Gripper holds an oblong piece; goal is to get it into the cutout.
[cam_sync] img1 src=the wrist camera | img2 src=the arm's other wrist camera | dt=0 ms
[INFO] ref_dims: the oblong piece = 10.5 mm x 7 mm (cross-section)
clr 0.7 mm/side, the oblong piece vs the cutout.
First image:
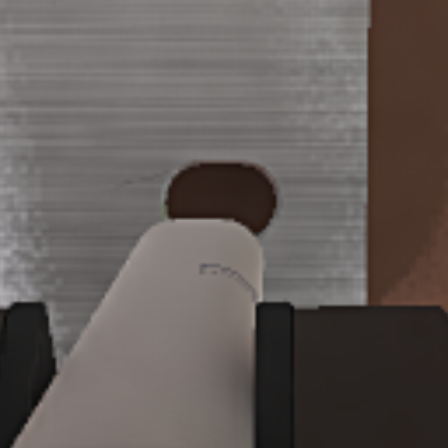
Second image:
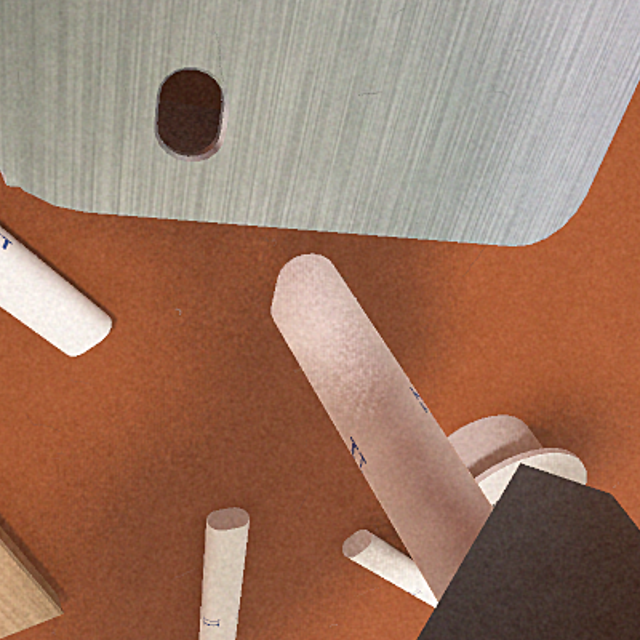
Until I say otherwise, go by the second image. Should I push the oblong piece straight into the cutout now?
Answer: Yes. It's lined up and straight, so push it straight in.
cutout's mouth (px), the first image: (220, 202)
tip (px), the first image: (199, 261)
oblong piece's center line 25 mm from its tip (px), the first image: (179, 322)
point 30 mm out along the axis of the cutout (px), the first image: (207, 244)
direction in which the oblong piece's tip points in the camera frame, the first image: [0.01, -0.18, 0.98]
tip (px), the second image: (303, 293)
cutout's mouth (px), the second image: (192, 116)
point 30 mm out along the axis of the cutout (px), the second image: (273, 247)
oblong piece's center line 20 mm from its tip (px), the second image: (376, 410)
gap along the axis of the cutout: 39.4 mm
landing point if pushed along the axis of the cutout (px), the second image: (192, 114)
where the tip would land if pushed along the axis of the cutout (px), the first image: (217, 202)

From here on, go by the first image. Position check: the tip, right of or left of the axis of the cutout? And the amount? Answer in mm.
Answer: 0.3 mm left
